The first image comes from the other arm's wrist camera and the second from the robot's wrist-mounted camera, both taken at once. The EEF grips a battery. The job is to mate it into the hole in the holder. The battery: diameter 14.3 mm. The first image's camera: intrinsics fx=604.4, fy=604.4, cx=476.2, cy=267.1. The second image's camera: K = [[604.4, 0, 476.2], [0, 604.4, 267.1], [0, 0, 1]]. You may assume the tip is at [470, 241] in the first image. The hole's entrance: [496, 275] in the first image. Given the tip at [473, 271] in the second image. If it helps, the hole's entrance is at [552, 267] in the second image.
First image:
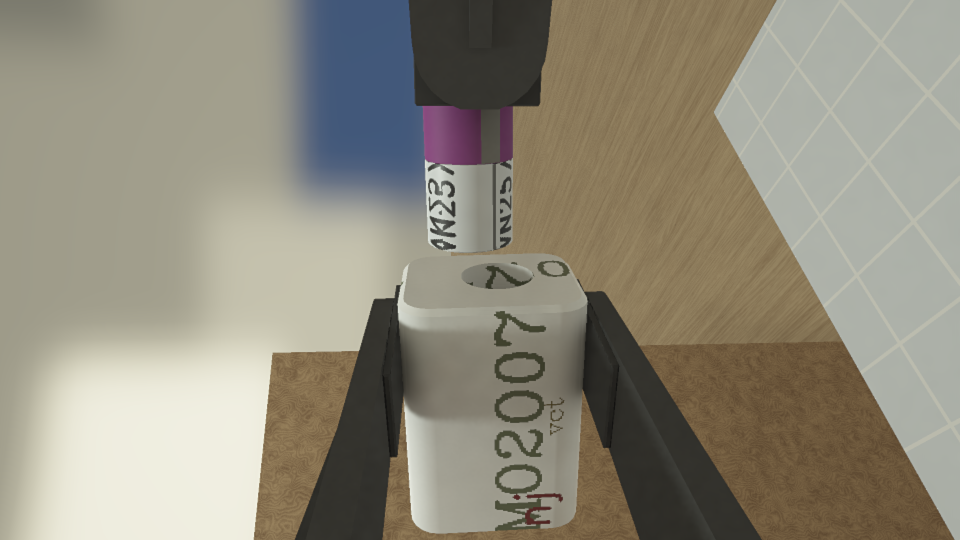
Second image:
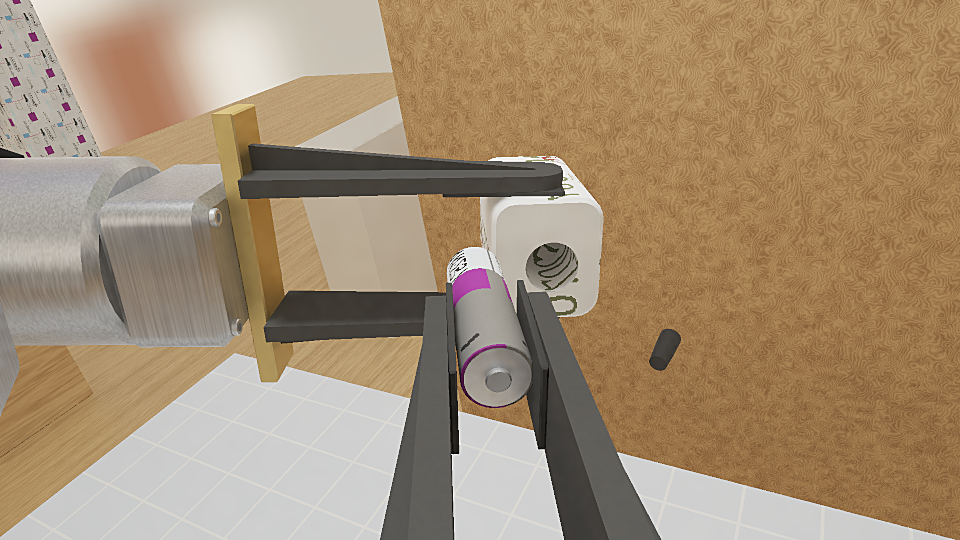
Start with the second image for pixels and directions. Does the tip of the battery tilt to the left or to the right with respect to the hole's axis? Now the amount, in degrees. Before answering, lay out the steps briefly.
Tip at [473, 271]
50 mm back along its center line: [497, 378]
If it were straight, that would be at [488, 378]
The difference has a component of 9.1 px to the right
At about 5.3 px/mm, that's 9.1 / 5.3 = 1.7 mm
Its rear end leans asin(1.7 / 50) = 2° that way, so its tip points to the left
=> Left, 2°

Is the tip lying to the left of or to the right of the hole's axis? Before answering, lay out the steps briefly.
Tip at [473, 271], hole at [552, 267]
Gap along the axis ≈ 15.5 mm
Pushed straight in, it lands at [470, 249]
Its miss has a component of 73.0 px to the left
Scale that way ≈ 3.45 px/mm
Offset = 73.0 / 3.45 = 21.2 mm
=> Left

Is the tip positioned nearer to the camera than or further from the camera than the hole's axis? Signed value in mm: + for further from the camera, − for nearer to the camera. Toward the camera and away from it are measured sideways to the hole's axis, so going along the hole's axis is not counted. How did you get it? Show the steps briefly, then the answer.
The second image: tip at [473, 271], hole at [552, 267]
The first image: tip at [470, 241], hole at [496, 275]
Let g be the gap along the axis, d the offset away from the second image's camera, and s the offset to the right in the second image
s ≈ -21.2 mm
In the second image it looks -7.2 mm out along the axis: 0.43 g + 0.89 d + 0.12 s = -7.2
In the first image it looks 5.7 mm out along the axis: 0.93 g + 0.13 d + 0.34 s = 5.7
Solving: g = 15.7 mm, d = -12.8 mm
=> -12.8
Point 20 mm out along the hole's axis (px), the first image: [496, 184]
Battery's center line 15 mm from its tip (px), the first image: [468, 153]
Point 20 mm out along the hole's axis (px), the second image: [565, 297]
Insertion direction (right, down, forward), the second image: [-0.06, -0.39, 0.92]
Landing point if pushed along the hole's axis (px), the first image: [471, 324]

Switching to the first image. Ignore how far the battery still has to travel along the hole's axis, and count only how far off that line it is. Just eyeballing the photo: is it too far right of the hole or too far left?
It's too far left.

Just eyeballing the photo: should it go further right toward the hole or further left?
It should go further right.
